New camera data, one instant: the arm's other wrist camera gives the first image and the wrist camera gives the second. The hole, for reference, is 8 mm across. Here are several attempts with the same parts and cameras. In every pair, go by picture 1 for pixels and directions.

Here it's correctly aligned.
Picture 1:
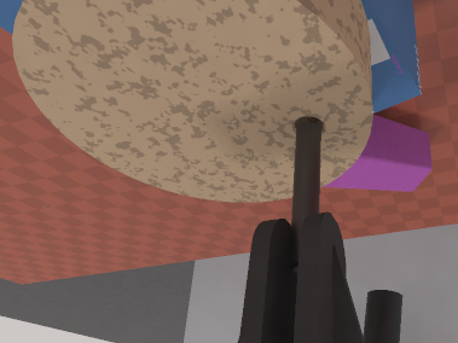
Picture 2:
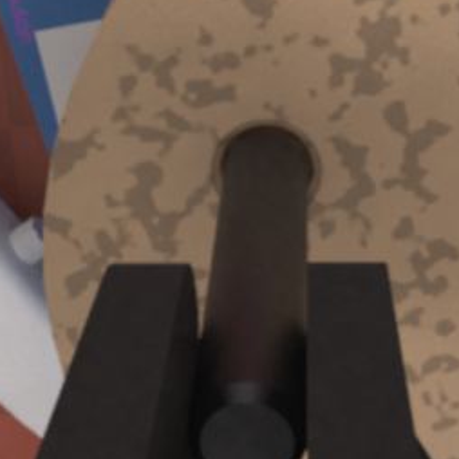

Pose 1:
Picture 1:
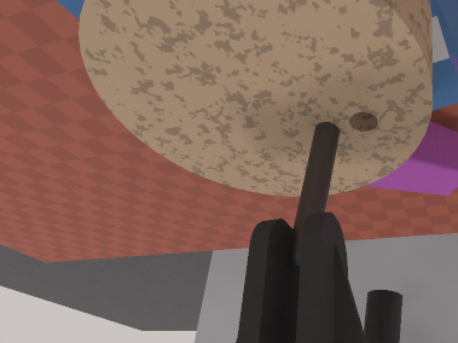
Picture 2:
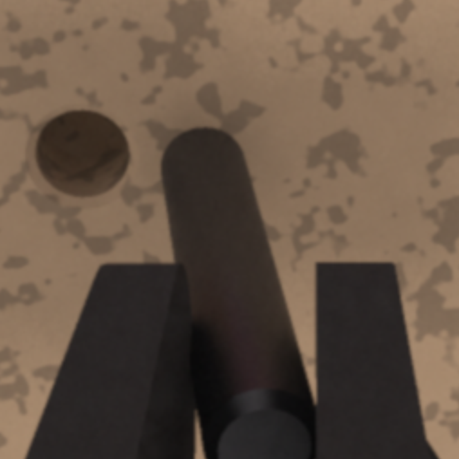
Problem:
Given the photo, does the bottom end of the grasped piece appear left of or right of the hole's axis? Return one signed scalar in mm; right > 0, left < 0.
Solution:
-10
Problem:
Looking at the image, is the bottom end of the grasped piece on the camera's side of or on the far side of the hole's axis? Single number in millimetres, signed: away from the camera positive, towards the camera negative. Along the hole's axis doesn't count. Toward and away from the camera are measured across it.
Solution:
3
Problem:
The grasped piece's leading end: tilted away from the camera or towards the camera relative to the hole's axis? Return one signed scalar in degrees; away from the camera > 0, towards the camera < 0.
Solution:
0
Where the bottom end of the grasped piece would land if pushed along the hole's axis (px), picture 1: (328, 127)

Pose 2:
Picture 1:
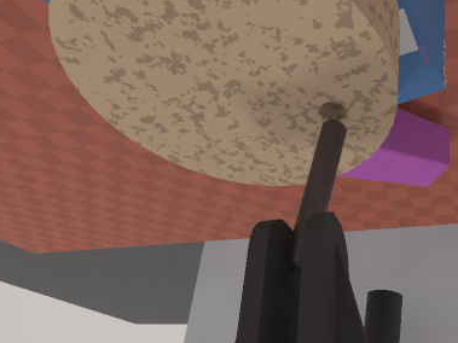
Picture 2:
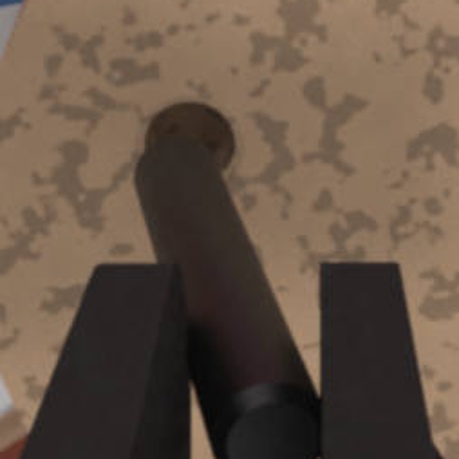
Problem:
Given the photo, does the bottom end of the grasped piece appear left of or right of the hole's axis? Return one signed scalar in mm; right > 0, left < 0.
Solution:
1
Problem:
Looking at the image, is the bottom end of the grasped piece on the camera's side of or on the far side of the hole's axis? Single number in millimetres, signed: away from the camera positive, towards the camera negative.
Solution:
-1
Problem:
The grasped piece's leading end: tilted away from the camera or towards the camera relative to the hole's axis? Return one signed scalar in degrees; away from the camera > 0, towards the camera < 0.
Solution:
-2
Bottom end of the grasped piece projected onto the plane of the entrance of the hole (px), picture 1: (336, 112)

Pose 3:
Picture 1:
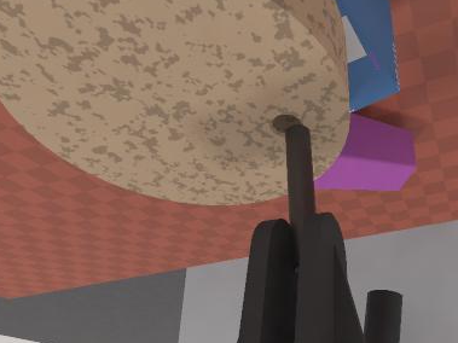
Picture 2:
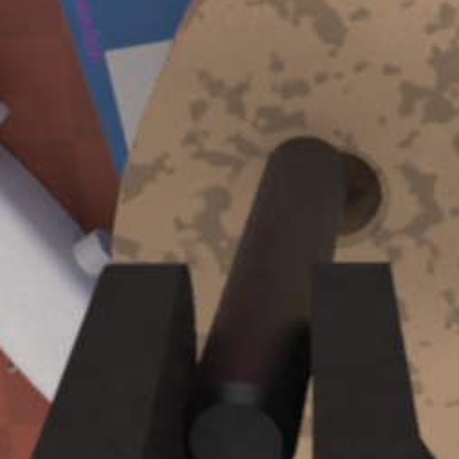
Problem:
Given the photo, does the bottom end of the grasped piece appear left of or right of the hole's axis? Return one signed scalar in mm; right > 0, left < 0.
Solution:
3
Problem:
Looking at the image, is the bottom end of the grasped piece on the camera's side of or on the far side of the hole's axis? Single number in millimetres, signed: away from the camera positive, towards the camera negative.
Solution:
1
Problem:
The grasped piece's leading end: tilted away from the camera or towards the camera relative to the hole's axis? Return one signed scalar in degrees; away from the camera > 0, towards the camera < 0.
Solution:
1
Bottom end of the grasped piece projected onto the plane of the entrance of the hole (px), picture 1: (297, 130)

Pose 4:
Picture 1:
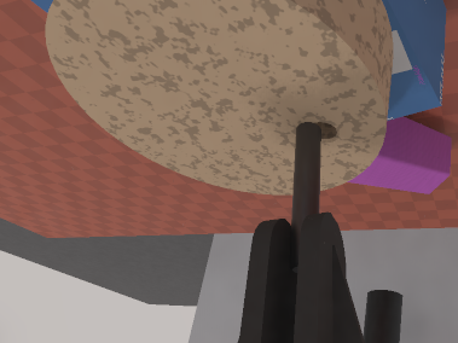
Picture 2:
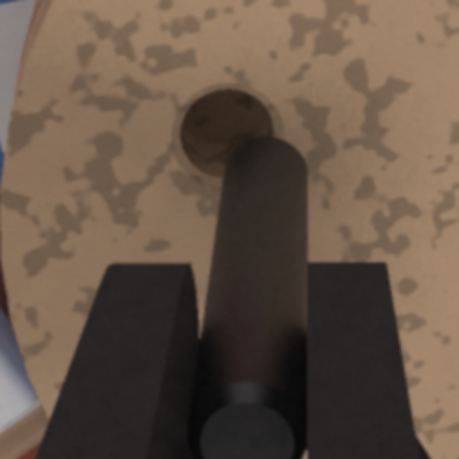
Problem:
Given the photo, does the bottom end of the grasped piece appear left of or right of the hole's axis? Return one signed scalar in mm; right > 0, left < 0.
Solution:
-4
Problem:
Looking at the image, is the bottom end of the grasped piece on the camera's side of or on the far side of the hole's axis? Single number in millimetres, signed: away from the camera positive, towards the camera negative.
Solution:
-2
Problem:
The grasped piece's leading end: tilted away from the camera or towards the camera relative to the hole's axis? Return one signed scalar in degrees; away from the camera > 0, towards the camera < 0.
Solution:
4
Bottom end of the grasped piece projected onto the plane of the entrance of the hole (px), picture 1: (309, 126)

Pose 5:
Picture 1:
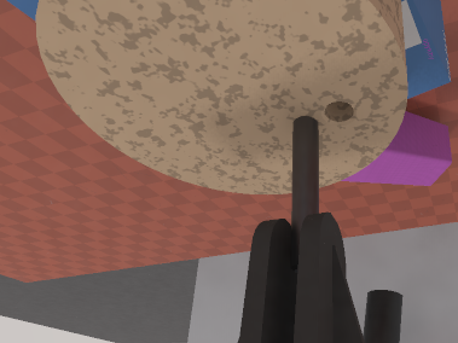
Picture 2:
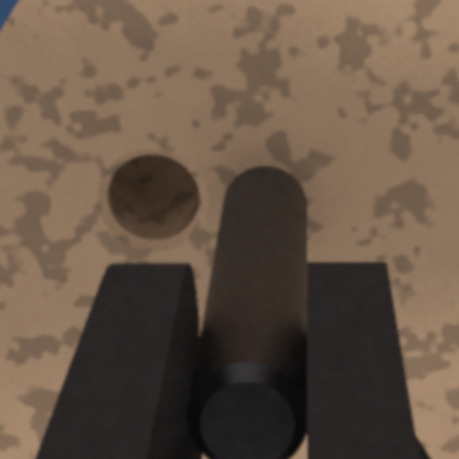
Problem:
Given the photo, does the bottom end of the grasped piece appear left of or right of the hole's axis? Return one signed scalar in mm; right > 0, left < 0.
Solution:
-9
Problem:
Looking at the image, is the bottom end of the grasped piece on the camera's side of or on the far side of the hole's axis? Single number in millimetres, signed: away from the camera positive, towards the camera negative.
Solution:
3
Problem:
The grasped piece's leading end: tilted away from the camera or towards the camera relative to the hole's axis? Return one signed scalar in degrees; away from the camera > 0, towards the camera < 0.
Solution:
-5
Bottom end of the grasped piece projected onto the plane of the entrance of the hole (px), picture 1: (305, 120)
